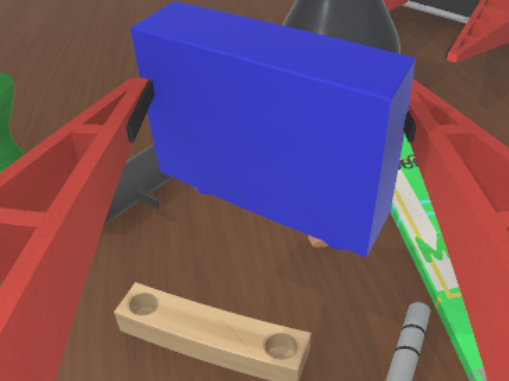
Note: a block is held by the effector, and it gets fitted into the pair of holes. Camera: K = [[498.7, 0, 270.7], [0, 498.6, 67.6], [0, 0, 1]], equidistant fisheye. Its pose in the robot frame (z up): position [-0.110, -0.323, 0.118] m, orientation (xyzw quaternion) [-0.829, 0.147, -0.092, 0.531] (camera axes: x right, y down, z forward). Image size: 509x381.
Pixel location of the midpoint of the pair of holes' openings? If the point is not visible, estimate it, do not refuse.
x=208, y=324
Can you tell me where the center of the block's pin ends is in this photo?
x=270, y=212
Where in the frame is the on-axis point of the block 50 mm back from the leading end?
x=262, y=43
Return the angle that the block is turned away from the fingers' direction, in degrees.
82°
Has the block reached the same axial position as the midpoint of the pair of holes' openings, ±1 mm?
No
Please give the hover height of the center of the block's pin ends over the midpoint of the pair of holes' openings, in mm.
22.4 mm
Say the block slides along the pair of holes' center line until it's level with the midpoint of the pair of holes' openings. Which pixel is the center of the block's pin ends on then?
x=270, y=269
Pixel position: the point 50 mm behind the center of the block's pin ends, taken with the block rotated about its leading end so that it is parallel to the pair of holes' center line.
x=269, y=29
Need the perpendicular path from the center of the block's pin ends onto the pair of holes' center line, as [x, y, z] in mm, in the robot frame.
[-22.0, -13.6, 0.0]
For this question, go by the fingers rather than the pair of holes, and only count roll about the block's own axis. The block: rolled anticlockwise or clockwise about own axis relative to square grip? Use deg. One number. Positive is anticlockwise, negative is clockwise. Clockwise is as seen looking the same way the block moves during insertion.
-30
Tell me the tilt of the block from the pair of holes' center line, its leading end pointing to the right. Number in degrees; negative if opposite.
2
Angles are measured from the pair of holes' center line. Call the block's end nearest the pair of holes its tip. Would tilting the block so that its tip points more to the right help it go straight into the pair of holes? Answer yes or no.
no
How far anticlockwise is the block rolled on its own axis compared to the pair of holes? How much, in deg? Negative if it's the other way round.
-12
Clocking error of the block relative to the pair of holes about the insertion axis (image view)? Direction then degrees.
CW 12 deg
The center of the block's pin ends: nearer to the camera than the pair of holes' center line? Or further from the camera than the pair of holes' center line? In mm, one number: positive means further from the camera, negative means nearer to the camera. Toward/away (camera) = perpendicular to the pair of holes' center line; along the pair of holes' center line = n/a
18.7
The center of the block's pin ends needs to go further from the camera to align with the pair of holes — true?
No
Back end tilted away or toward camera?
toward
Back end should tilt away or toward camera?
away
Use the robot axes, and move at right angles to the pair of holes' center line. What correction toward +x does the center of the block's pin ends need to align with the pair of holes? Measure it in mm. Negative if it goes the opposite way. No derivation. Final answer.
-22.0
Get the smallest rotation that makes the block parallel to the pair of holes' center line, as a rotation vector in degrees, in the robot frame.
[-6, 4, 0]
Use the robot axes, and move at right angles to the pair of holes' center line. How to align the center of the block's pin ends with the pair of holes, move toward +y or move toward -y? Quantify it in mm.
-y, 13.6 mm
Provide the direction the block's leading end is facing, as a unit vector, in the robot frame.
[0.07, 0.11, -0.99]
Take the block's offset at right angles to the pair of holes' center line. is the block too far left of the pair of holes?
no
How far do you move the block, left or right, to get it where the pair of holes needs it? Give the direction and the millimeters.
17.9 mm left
